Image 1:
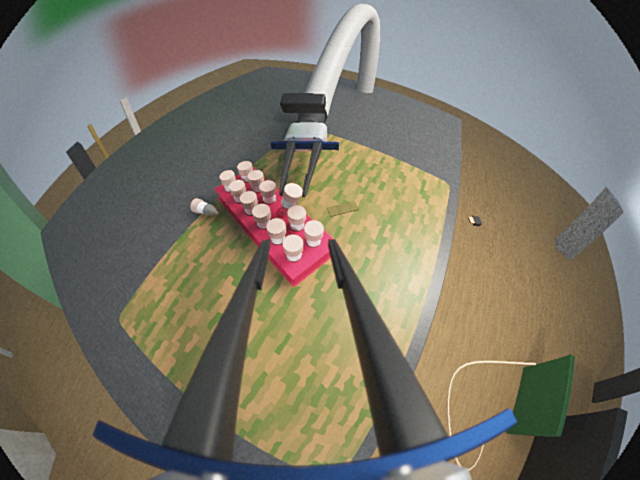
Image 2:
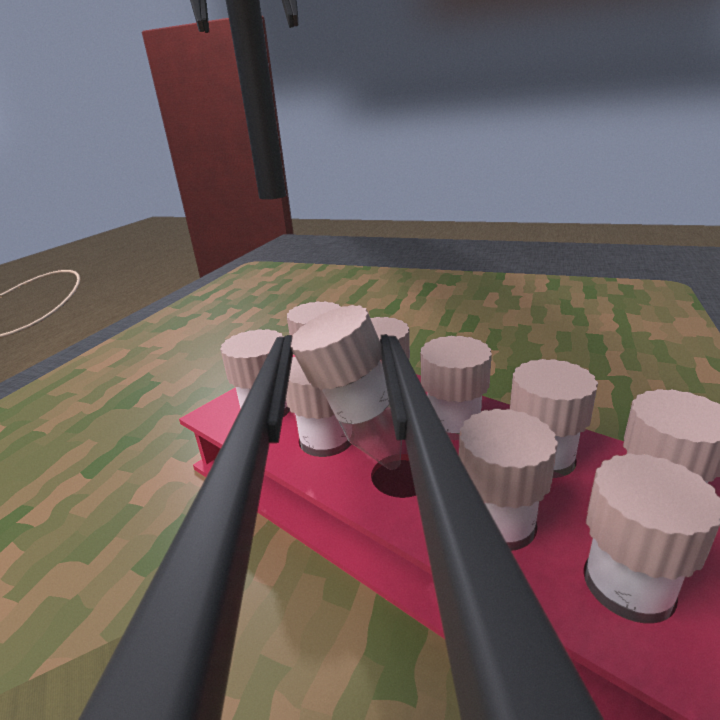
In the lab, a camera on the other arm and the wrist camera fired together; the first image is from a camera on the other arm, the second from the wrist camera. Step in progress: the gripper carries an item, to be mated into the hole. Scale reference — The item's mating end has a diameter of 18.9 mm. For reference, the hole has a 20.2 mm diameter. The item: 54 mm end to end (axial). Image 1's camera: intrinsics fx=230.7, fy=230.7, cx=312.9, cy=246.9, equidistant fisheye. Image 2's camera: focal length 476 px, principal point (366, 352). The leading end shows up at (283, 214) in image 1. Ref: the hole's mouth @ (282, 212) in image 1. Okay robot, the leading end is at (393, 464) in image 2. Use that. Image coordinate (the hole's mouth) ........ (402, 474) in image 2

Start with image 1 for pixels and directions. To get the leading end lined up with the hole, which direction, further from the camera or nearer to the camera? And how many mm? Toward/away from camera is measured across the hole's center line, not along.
Further, 4.6 mm
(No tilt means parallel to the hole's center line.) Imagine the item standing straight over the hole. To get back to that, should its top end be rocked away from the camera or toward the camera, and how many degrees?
Away from the camera, 5 degrees.
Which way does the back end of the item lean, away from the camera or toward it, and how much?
Toward the camera, 5 degrees.
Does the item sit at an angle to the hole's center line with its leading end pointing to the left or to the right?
Left
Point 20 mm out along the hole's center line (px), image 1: (281, 203)
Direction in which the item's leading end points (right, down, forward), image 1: [-0.34, 0.46, 0.82]
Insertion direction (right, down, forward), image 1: [-0.04, 0.52, 0.85]
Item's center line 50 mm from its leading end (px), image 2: (333, 337)
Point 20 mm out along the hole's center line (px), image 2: (400, 424)
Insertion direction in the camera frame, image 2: [0.06, 0.88, 0.47]
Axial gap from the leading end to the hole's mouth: 0.9 mm
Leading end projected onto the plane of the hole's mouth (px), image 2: (393, 466)
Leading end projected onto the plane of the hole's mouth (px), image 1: (283, 214)
